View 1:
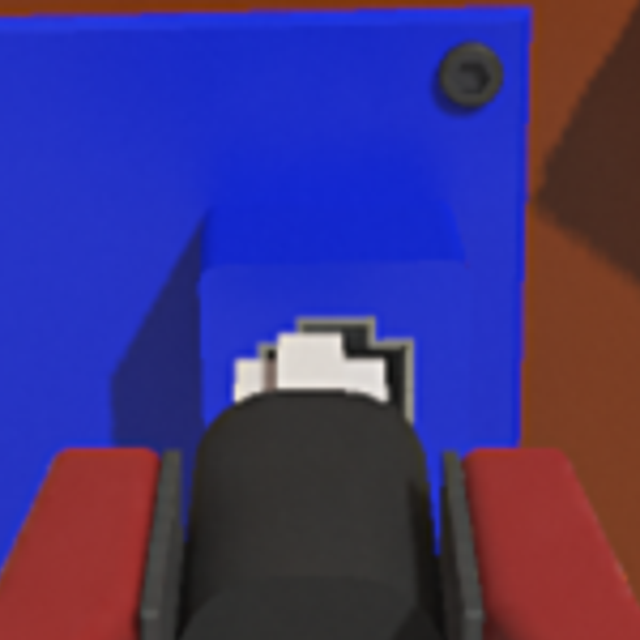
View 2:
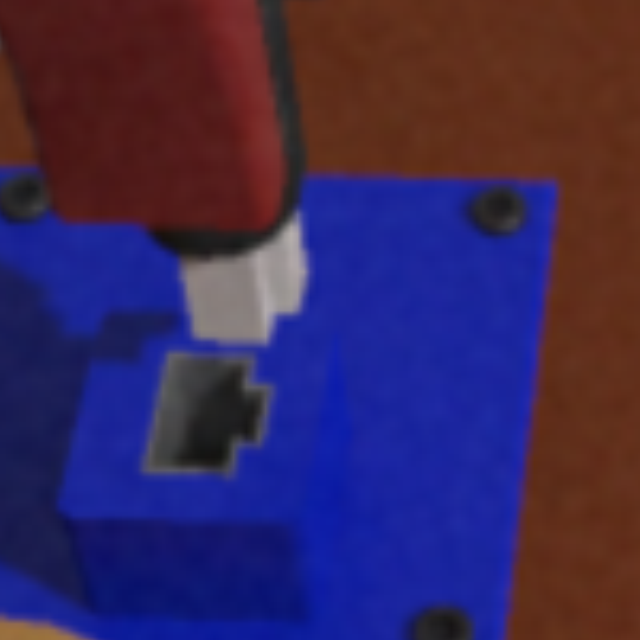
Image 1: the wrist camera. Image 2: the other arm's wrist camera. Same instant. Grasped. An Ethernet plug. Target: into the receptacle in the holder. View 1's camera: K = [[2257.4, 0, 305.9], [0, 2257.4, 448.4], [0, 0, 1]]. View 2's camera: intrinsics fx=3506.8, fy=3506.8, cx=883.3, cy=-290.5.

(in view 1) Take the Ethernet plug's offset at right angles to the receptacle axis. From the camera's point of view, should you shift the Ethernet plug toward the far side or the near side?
The far side
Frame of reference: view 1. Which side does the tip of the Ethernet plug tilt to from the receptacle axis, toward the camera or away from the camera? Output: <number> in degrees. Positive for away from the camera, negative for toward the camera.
0
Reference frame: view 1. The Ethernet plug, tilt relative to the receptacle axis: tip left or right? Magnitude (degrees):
Right, 2 deg
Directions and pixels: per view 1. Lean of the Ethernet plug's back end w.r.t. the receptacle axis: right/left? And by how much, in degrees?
Left, 2 deg
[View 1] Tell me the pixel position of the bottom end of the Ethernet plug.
[310, 397]
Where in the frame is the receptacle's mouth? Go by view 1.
[336, 386]
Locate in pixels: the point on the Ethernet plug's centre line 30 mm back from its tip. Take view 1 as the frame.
[310, 564]
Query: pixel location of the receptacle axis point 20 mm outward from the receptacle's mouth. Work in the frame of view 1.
[346, 481]
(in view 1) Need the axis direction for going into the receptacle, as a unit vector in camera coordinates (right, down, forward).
[-0.03, -0.40, 0.91]
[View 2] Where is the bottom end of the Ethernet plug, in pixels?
[242, 292]
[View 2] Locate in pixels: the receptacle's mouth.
[199, 413]
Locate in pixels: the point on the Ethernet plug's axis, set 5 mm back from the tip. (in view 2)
[236, 258]
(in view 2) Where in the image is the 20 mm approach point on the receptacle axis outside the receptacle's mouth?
[171, 286]
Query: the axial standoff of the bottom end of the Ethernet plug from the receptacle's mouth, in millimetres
15.7 mm
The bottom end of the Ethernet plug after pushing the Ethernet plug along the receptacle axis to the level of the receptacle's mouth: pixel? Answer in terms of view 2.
[262, 391]
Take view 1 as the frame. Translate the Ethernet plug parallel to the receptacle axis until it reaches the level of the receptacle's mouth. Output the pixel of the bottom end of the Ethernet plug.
[304, 328]
